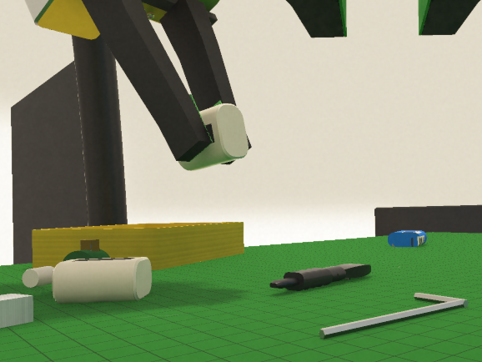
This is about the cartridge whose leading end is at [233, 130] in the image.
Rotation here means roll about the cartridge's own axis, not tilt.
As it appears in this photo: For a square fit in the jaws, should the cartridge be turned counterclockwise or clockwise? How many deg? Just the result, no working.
clockwise, 5°
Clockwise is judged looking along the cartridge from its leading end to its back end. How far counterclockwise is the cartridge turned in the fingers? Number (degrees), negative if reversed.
5
